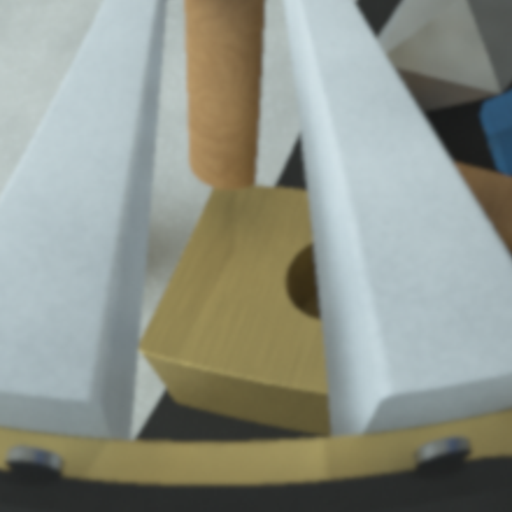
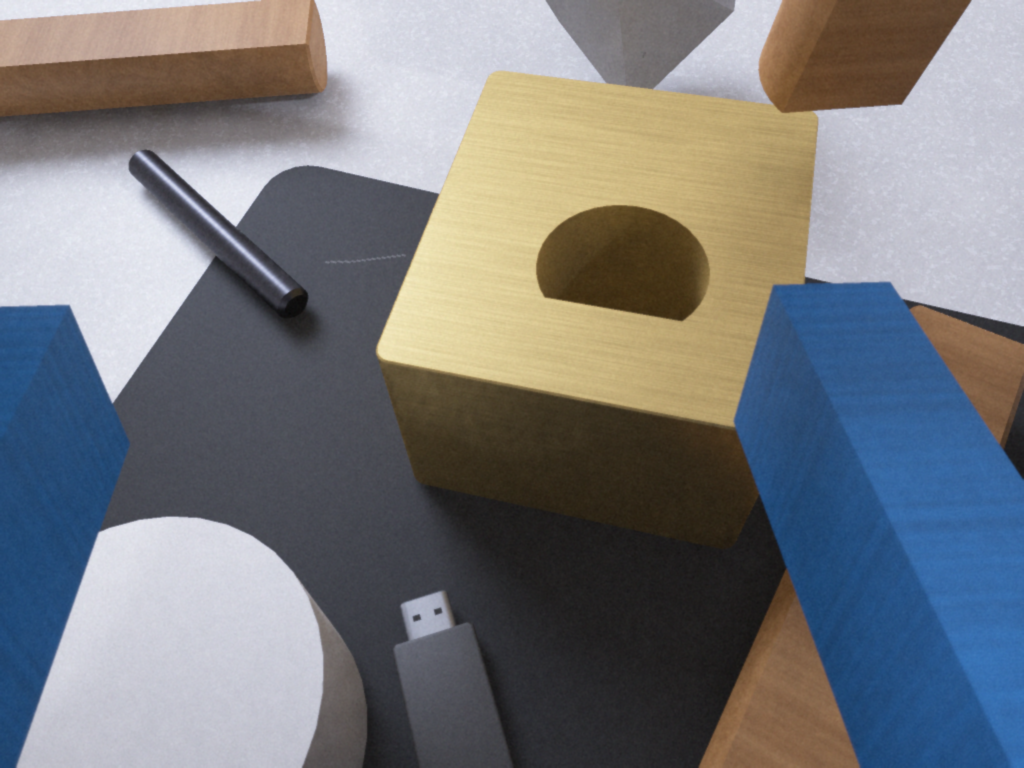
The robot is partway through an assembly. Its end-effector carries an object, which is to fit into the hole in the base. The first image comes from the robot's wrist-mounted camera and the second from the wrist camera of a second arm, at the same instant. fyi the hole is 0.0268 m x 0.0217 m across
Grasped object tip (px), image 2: [830, 78]
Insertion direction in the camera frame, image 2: [0.05, 0.54, 0.84]
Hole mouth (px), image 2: [622, 267]
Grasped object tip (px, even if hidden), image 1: [230, 160]
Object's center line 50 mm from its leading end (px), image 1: [233, 22]
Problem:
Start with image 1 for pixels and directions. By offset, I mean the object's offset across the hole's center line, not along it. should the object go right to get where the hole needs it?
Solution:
yes
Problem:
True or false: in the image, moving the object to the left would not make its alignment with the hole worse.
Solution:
False
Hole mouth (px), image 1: [337, 276]
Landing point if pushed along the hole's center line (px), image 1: [237, 184]
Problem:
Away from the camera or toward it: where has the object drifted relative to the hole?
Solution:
Away from it
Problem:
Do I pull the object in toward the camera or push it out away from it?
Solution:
Pull it in toward the camera, 39.4 mm.
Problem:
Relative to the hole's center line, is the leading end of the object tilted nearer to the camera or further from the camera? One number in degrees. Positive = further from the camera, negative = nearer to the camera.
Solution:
-1.3
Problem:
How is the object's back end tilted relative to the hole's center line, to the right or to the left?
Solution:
Right
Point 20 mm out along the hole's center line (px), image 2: [632, 170]
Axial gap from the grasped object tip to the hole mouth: 11.5 mm
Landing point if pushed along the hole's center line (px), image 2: [811, 135]
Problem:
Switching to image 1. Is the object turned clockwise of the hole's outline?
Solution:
No.
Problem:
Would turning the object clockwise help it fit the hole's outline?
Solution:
Yes.
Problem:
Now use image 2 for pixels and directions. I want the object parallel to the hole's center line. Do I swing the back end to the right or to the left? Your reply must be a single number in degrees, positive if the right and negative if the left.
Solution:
-6.6
